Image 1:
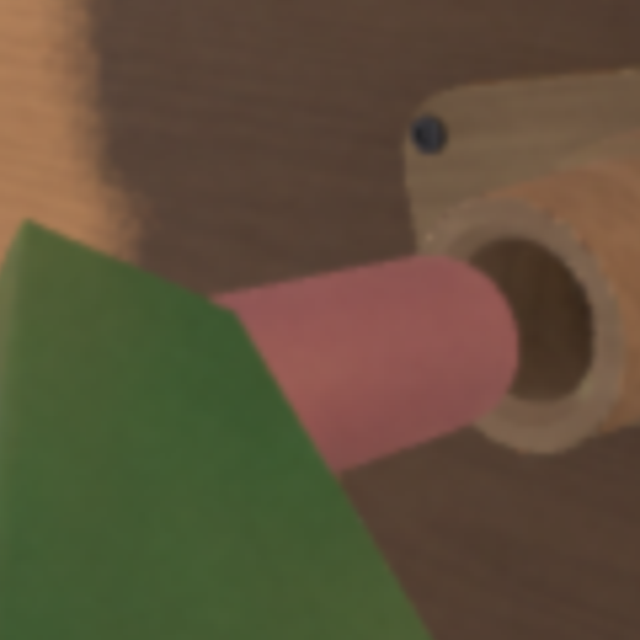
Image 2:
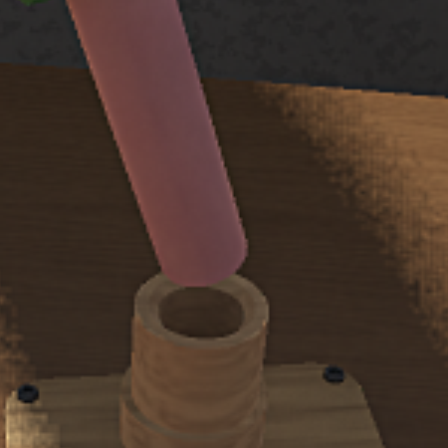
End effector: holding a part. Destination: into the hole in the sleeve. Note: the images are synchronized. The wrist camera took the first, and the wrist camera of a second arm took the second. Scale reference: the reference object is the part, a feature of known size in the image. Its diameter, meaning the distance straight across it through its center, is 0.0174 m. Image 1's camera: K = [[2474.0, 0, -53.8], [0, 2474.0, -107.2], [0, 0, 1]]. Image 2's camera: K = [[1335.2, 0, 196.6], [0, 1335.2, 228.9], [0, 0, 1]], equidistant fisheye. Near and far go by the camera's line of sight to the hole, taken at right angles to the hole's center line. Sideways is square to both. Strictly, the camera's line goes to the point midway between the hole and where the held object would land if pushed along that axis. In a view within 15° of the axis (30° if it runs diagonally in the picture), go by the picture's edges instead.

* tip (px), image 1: (434, 341)
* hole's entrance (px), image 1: (513, 324)
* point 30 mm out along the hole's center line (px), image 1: (323, 392)
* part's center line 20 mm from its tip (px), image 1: (354, 364)
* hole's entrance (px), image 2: (202, 304)
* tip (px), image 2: (203, 254)
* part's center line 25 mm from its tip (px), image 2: (173, 160)
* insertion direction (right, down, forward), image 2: [-0.06, 0.82, 0.57]
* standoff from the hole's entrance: 14 mm
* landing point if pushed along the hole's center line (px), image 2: (199, 308)
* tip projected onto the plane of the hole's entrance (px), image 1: (517, 312)
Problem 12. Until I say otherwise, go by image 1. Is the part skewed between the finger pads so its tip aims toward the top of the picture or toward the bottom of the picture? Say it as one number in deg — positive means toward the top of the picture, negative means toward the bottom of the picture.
0
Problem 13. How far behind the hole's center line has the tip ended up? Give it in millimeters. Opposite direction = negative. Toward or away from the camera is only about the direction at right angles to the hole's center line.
-1
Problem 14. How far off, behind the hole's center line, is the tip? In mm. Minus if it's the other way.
-1
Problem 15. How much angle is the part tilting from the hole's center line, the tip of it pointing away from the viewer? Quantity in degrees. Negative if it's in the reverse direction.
19
